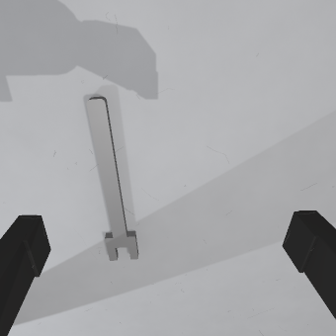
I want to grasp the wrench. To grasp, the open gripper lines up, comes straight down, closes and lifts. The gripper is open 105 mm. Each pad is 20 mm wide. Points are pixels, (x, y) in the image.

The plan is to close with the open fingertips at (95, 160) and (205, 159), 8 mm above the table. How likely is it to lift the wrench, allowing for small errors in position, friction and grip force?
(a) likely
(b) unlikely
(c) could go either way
c
